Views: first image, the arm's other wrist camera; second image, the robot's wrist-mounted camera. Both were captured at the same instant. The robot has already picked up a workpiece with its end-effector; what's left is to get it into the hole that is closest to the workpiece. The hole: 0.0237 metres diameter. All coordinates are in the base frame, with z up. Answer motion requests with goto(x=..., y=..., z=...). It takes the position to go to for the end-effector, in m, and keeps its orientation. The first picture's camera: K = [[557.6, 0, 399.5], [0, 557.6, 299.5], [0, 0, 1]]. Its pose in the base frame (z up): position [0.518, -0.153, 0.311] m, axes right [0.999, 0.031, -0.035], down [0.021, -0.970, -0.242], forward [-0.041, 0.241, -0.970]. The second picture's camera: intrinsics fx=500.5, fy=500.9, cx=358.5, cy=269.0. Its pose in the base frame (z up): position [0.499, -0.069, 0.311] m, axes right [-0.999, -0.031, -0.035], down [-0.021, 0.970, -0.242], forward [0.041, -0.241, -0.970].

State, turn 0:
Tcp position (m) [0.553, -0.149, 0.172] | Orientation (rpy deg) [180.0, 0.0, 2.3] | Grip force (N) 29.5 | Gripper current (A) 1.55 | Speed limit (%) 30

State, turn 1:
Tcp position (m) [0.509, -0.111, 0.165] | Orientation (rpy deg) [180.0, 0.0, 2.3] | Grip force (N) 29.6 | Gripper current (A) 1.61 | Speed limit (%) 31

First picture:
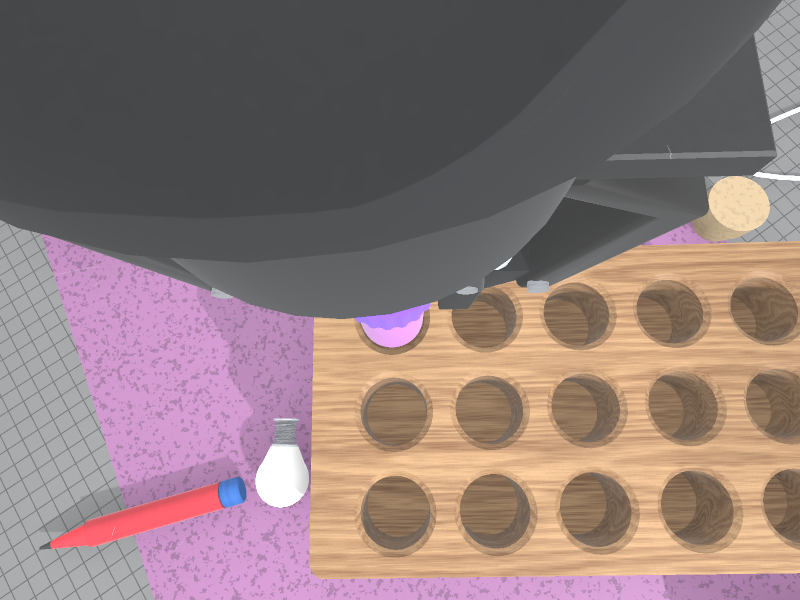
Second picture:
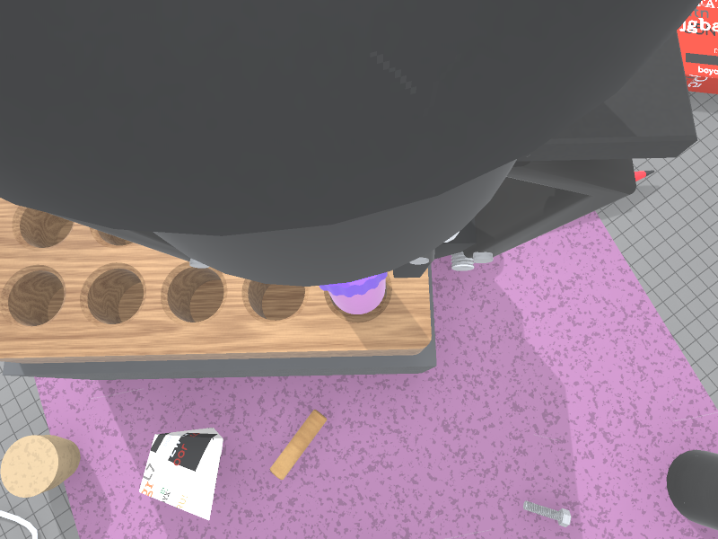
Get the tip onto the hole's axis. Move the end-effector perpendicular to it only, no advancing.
goto(x=0.509, y=-0.111, z=0.165)
